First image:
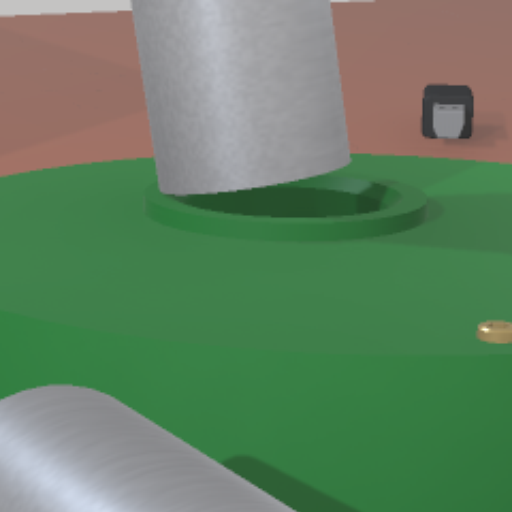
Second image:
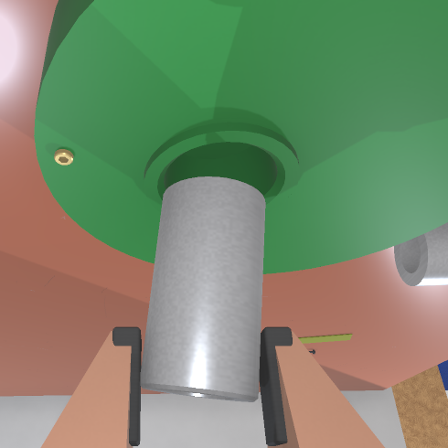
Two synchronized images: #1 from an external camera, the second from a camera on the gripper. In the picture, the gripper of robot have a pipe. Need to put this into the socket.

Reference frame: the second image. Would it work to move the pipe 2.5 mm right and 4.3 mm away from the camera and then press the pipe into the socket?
No. That move goes the wrong way. Swing the pipe's tail end 8 degrees right and 7 degrees toward the camera, pivoting on its tip. Shift the pipe 2.5 mm right and 4.3 mm toward the camera. Then guide it straight in.

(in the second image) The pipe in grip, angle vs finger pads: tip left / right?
right
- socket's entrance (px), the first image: (285, 194)
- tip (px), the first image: (254, 175)
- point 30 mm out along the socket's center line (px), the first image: (292, 5)
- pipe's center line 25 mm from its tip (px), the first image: (232, 19)
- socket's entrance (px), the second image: (220, 185)
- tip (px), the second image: (213, 203)
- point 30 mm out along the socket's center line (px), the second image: (228, 276)
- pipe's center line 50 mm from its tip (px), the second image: (199, 369)
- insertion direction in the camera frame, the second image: [0.00, -0.89, 0.46]
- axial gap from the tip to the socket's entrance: 3.0 mm
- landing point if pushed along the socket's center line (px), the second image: (212, 195)
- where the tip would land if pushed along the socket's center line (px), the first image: (254, 193)
